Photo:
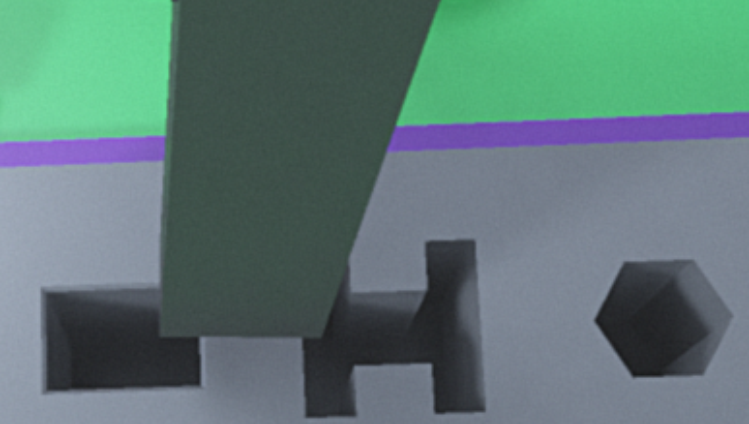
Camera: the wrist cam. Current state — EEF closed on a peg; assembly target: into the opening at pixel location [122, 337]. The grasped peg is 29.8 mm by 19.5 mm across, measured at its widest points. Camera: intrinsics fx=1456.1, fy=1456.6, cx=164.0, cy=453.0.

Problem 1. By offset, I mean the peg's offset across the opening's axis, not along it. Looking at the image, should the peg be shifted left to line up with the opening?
Yes
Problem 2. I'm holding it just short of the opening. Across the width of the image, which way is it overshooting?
To the right.
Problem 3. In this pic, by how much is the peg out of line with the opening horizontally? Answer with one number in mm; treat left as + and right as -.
-23.0 mm
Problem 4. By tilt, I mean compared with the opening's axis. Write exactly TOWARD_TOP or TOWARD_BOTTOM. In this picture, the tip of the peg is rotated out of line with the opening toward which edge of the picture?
TOWARD_BOTTOM
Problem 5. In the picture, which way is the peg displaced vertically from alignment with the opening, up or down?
Up
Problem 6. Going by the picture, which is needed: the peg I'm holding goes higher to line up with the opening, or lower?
lower
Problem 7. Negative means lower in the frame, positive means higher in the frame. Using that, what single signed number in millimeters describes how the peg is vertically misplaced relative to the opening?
+5.4 mm
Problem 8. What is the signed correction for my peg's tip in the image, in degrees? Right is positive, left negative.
4°
